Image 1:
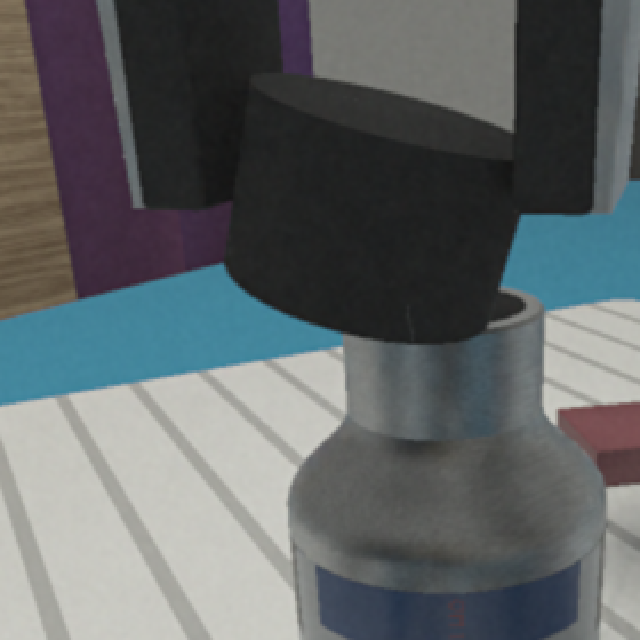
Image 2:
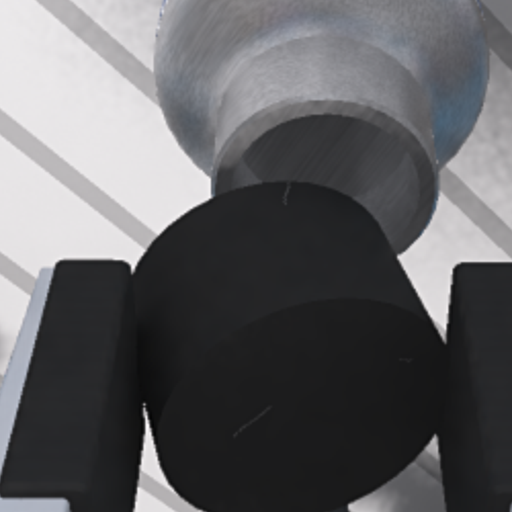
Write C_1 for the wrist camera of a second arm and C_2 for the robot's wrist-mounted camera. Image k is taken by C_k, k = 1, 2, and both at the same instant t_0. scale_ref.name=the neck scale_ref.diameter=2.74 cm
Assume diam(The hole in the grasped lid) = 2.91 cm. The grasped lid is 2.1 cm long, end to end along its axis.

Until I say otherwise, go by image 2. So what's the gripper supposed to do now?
Swing the grasped lid's back end 16° left, pivoting on its leading end. Move the grasped lid 7.7 mm right and 11.6 mm toward the camera. Then guide it straight on.
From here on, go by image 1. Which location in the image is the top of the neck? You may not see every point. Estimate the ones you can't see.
(442, 305)
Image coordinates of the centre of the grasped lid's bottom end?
(359, 288)
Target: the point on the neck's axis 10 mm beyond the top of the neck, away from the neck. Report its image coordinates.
(441, 229)
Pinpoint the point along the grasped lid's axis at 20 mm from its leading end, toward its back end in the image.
(395, 123)
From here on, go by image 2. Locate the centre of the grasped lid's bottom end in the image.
(260, 292)
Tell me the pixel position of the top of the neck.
(325, 193)
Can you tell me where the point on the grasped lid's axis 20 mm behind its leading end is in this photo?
(306, 410)
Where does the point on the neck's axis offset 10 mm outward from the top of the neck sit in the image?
(326, 245)
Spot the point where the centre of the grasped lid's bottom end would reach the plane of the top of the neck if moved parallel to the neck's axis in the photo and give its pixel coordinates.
(261, 268)
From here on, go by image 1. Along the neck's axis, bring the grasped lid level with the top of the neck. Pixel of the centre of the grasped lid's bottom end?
(361, 326)
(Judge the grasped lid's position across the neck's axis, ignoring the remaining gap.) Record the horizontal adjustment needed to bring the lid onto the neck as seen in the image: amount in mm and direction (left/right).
10.7 mm right
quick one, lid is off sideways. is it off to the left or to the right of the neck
to the left
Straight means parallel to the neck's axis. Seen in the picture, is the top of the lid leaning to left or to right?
right
